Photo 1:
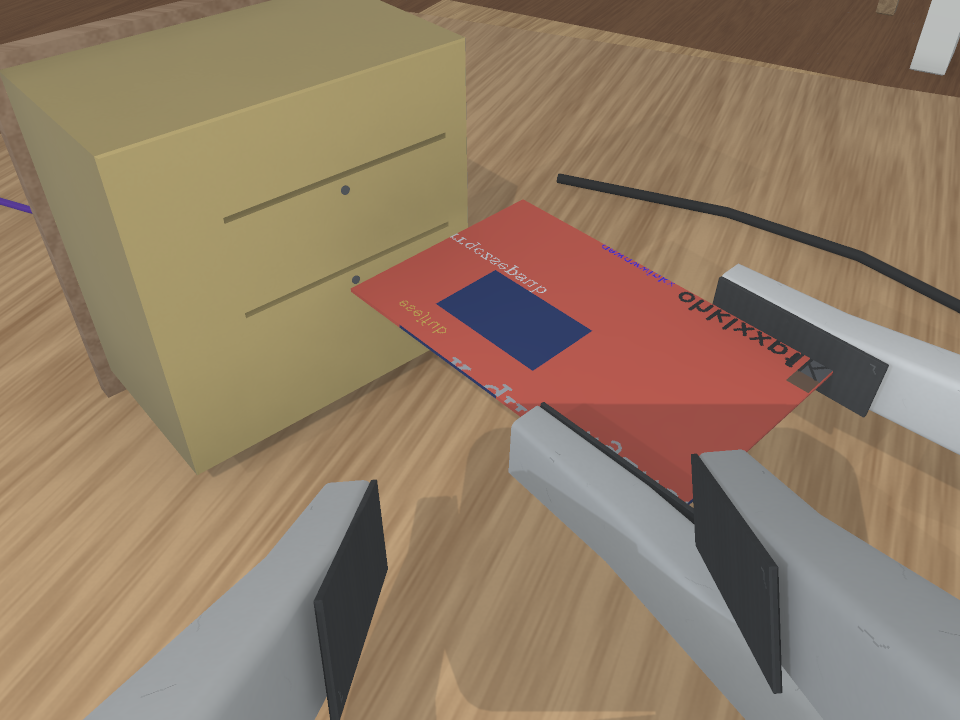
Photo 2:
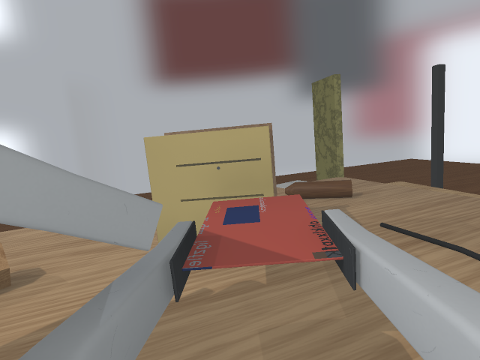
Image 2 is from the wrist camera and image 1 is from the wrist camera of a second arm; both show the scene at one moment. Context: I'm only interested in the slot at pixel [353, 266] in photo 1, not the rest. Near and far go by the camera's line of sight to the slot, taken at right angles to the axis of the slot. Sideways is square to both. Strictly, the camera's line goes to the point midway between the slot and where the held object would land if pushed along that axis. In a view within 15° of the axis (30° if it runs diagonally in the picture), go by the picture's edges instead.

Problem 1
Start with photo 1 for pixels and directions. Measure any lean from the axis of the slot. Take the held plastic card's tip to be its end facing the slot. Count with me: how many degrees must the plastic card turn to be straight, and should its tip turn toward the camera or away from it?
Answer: 3 degrees, away from the camera.
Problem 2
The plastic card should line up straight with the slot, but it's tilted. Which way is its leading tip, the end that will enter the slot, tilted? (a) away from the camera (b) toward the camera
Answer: b
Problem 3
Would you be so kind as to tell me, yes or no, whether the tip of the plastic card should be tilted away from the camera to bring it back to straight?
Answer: Yes
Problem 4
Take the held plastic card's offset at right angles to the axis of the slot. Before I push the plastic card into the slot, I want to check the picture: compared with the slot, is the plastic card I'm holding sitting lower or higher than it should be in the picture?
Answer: higher
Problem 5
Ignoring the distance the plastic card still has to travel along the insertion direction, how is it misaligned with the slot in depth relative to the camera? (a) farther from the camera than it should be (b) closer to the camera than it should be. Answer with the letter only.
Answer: a
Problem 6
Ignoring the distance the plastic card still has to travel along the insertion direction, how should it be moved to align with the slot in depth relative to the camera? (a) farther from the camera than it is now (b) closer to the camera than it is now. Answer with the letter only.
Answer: b
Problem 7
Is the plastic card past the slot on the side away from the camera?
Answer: Yes
